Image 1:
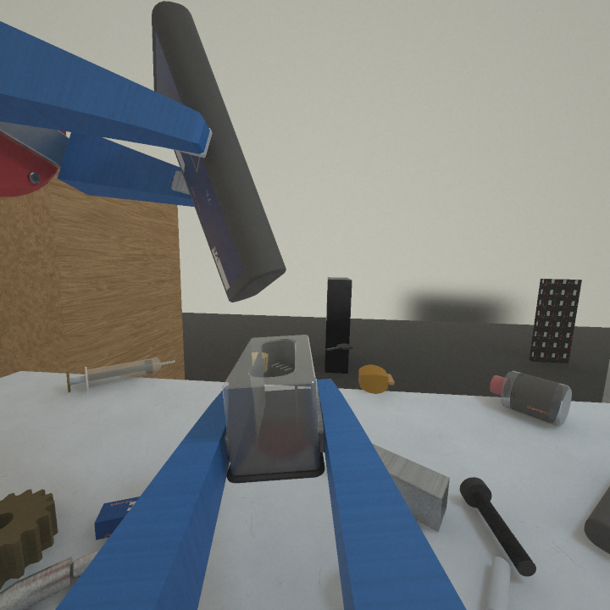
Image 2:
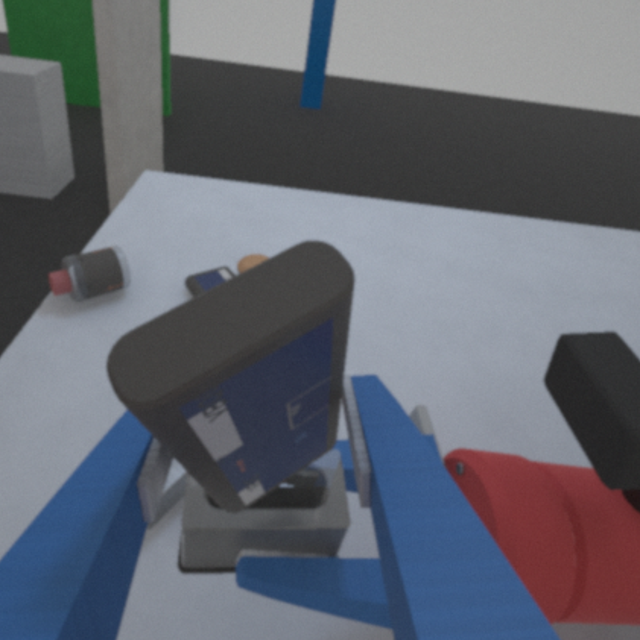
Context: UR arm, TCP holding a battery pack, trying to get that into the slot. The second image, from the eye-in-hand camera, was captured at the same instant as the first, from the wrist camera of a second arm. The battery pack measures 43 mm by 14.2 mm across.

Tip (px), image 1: (255, 289)
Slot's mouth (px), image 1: (275, 354)
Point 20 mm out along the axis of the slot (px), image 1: (272, 306)
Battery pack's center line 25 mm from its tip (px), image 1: (233, 230)
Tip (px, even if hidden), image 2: (276, 460)
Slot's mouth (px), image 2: (267, 485)
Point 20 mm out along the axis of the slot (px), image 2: (273, 455)
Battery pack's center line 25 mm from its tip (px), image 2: (270, 438)
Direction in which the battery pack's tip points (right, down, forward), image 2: [0.03, 0.60, 0.80]
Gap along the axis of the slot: 27.5 mm
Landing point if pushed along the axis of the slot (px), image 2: (268, 502)
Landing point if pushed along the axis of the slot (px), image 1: (260, 355)
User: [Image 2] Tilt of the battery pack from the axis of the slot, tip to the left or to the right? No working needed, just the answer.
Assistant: Right
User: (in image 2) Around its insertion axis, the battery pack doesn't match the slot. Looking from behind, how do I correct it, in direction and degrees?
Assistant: Clockwise by 29°
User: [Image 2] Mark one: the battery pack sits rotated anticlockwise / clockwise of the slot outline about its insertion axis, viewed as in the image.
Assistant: anticlockwise
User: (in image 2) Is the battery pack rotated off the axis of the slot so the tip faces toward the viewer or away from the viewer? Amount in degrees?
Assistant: 19 degrees away
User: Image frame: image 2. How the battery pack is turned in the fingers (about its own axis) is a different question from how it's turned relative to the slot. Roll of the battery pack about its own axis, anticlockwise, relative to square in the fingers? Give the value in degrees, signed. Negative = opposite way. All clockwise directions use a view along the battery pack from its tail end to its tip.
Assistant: 29
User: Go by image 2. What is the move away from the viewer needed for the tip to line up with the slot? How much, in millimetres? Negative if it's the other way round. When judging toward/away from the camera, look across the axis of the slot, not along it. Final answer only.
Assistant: 6.0
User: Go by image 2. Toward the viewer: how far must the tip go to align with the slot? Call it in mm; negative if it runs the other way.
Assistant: -6.0
